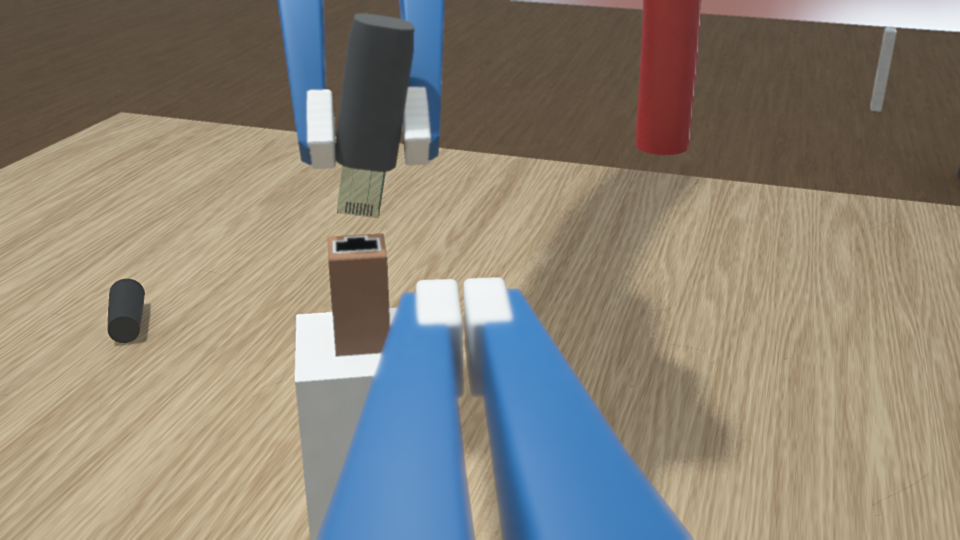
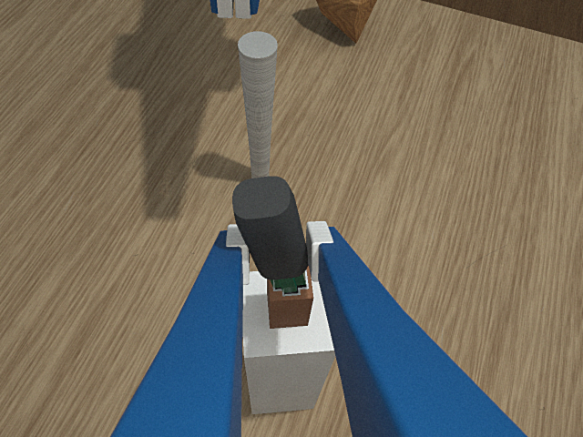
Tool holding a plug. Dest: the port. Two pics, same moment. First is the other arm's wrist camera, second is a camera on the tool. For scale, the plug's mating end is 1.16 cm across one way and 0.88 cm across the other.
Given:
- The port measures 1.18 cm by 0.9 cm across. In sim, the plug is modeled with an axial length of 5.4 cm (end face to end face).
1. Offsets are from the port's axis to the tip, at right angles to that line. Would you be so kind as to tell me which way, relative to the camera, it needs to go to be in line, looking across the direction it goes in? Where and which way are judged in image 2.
Away from the camera

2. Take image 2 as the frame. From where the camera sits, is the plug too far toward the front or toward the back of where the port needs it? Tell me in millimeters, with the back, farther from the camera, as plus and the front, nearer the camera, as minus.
-3.3 mm

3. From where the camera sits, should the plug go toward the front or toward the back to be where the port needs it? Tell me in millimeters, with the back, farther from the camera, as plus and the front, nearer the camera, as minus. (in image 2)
+3.3 mm

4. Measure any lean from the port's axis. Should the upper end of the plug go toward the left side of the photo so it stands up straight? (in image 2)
No
